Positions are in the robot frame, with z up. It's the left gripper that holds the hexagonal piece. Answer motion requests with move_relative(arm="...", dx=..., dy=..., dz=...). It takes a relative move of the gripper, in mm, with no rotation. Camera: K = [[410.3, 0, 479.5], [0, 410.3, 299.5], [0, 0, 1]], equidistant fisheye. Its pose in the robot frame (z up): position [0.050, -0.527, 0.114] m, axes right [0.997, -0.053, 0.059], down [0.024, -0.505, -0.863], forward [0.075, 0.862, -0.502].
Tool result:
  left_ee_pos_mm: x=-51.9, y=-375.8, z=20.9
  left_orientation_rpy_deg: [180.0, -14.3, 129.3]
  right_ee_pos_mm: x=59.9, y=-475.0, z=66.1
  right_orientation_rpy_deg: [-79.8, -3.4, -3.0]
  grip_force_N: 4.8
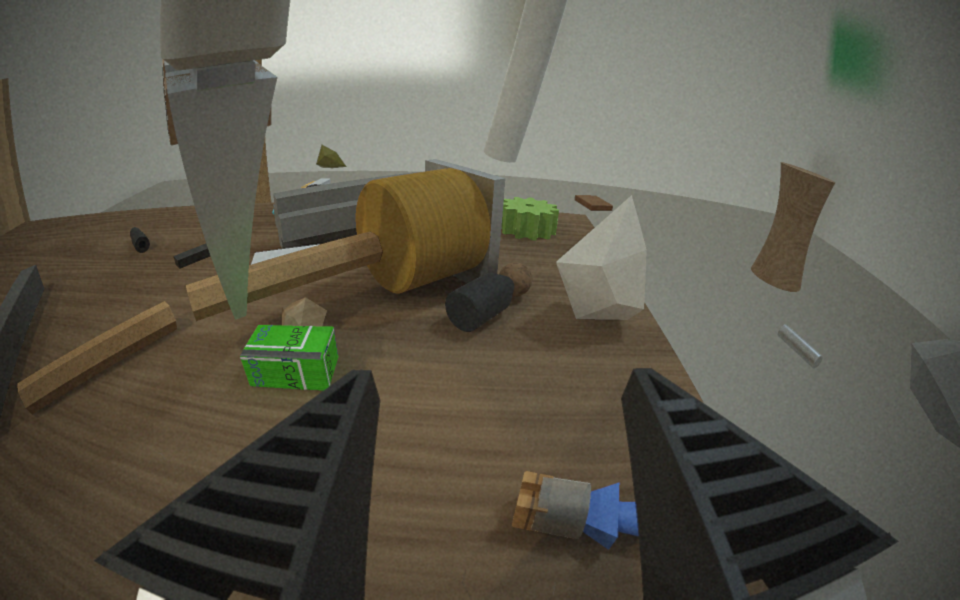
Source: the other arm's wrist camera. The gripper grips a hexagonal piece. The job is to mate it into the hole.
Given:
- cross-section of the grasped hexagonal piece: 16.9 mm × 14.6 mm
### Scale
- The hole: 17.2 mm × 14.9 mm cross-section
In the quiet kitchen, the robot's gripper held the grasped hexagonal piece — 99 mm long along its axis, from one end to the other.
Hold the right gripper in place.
move_relative(arm="right", dx=0.0, dy=0.0, dz=0.0)
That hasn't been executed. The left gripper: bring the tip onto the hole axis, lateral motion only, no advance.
move_relative(arm="left", dx=0.0, dy=0.0, dz=-0.1)
